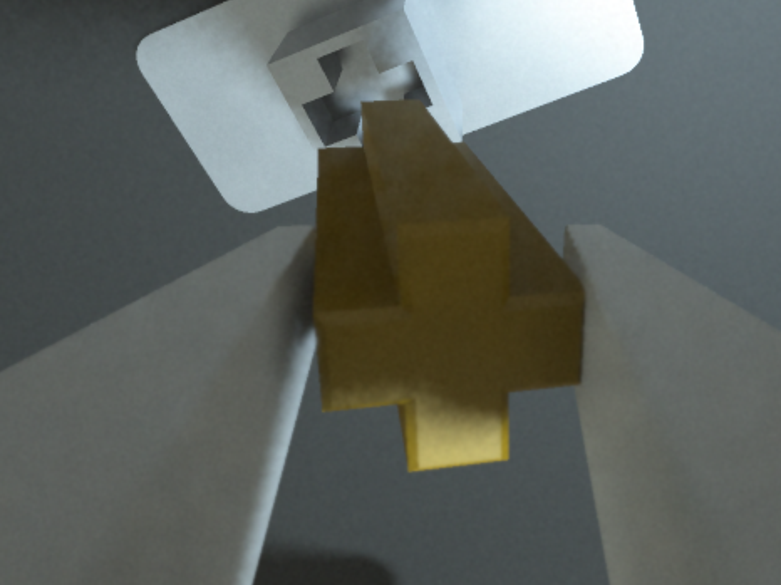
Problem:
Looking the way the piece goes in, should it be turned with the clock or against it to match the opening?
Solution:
Against it
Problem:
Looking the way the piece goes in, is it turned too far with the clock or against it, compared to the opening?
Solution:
With it
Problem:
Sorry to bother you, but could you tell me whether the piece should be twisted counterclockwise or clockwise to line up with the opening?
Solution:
Counterclockwise
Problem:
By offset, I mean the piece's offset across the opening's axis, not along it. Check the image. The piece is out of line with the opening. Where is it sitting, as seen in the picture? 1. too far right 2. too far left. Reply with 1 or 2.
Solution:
1
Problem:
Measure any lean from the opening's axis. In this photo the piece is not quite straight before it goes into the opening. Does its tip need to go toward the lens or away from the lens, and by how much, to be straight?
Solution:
Toward the lens, 14°
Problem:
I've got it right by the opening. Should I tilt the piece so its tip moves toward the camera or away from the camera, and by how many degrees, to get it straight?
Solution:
Tip toward the camera, 14°
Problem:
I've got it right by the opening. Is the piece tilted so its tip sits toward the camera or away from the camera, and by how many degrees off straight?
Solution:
Tip away from the camera, 14°
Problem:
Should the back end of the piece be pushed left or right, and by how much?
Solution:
Left, 6°
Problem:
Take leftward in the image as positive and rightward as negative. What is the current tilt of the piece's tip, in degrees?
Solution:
6°
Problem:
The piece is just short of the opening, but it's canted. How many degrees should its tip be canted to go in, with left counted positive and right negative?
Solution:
-6°
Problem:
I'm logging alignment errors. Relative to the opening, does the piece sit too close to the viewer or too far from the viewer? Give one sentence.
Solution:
It sits too close to the viewer.
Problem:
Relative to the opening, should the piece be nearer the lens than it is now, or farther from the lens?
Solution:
Farther
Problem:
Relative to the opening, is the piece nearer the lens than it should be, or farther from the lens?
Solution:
Nearer
